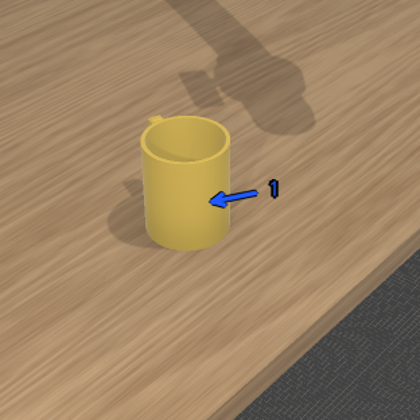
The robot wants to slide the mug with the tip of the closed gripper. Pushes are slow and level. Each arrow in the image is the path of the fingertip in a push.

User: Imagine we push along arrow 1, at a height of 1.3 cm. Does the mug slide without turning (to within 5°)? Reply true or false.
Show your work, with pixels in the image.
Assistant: The push goes from (255, 193) to (212, 201).
In the image, it goes mostly left.
The center of mass is at (183, 184). Projected to the push's height, it's at (184, 207).
The push's line passes through the center of mass.
Pushing left, through the center of mass, slides it with almost no turn.
Answer: true
